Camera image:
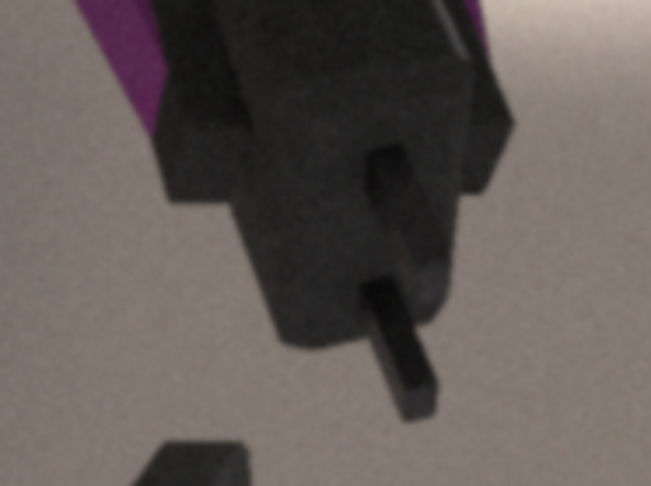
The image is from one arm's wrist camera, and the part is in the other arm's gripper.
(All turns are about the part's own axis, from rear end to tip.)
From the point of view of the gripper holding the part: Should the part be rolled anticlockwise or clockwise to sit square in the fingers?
Anticlockwise
